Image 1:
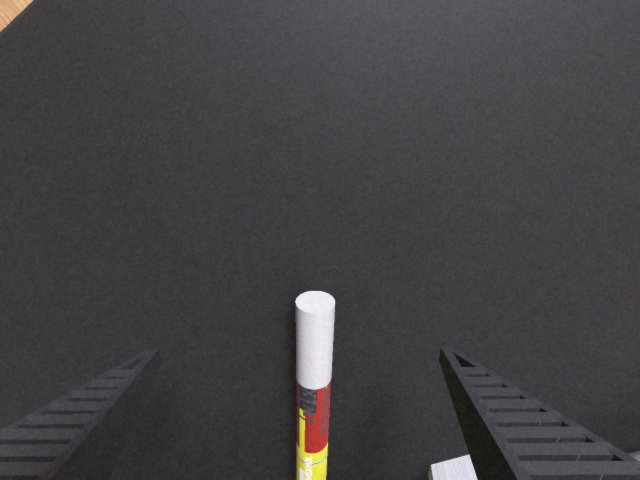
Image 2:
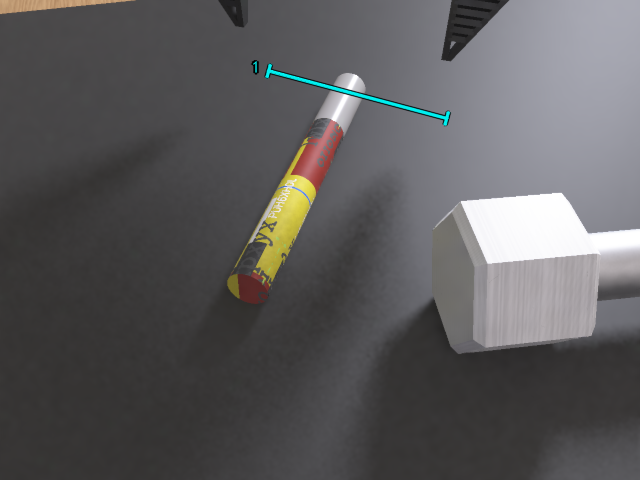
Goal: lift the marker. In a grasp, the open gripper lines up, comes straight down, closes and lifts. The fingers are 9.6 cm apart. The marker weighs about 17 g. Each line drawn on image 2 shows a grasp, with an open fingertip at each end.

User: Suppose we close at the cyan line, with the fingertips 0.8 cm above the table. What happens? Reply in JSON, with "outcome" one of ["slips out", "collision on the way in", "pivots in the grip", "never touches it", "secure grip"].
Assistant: {"outcome": "secure grip"}
